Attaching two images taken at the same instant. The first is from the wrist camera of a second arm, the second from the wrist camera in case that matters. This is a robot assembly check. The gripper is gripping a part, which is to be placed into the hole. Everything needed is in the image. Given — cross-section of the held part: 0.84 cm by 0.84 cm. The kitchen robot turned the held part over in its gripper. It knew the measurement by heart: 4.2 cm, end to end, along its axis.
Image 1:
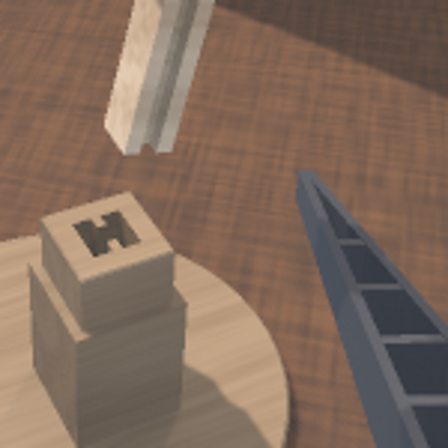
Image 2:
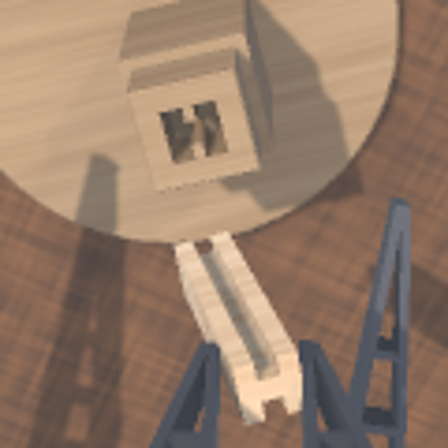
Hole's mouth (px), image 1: [106, 233]
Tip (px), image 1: [137, 138]
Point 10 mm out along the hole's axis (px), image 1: [107, 191]
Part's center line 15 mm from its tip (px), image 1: [159, 57]
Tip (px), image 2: [206, 263]
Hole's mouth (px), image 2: [194, 132]
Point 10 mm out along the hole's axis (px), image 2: [191, 155]
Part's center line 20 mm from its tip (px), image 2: [234, 317]
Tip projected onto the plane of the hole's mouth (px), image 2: [210, 187]
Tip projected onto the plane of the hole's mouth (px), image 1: [133, 269]

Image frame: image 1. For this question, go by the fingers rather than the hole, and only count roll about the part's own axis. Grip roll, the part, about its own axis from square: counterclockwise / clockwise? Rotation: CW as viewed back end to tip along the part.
Counterclockwise

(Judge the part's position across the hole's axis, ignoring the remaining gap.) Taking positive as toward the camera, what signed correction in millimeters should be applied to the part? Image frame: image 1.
-9 mm

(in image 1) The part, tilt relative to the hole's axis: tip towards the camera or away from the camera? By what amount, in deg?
6.3 degrees towards

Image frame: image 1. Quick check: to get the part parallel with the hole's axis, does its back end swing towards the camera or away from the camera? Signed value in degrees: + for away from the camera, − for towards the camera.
-6.3

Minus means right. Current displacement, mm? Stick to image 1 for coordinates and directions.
-5 mm

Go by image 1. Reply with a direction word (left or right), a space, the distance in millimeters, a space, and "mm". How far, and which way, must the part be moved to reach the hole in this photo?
left 5 mm

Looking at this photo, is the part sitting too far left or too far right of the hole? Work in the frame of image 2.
It's sitting too far right.

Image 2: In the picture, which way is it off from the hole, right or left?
right
